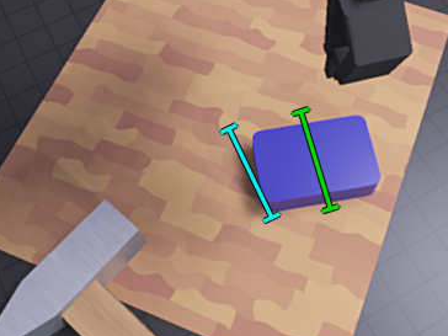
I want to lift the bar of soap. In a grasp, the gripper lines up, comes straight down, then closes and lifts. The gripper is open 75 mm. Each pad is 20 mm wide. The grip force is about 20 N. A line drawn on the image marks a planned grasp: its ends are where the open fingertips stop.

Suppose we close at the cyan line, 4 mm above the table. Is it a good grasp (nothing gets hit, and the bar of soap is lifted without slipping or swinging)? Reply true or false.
false
